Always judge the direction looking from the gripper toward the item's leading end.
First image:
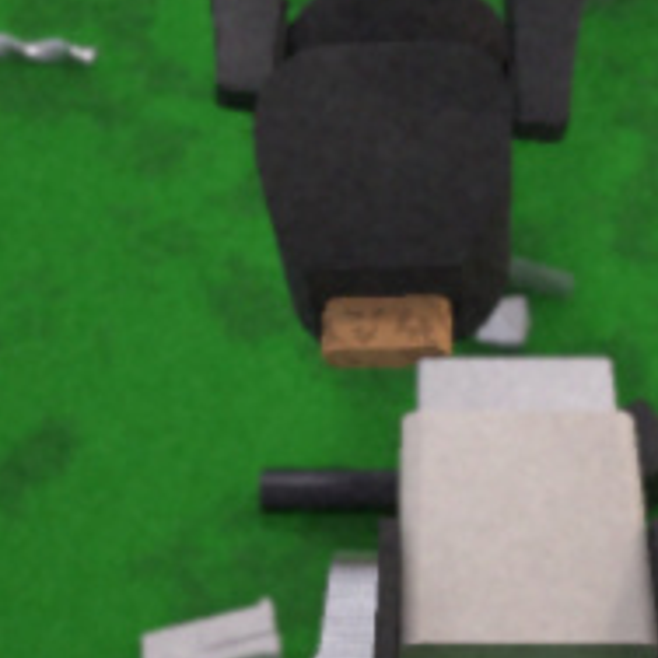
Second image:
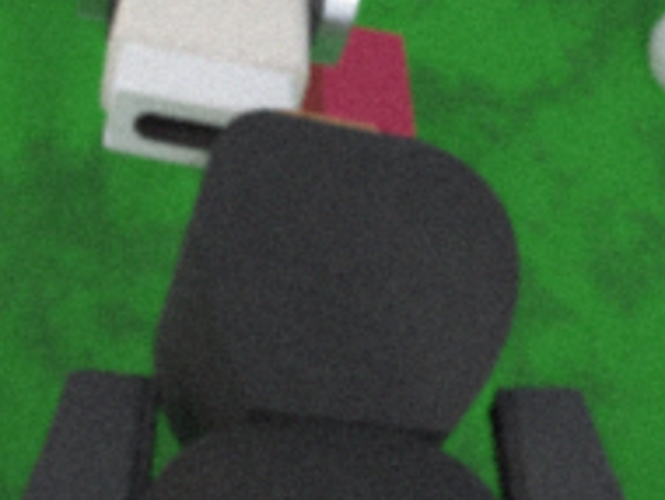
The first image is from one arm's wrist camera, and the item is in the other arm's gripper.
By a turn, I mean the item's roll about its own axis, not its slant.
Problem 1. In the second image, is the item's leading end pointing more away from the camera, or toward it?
Away

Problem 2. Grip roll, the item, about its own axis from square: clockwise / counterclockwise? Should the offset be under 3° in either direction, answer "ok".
Clockwise

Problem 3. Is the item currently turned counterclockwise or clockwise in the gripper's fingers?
Clockwise

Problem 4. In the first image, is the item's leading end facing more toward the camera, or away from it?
Toward
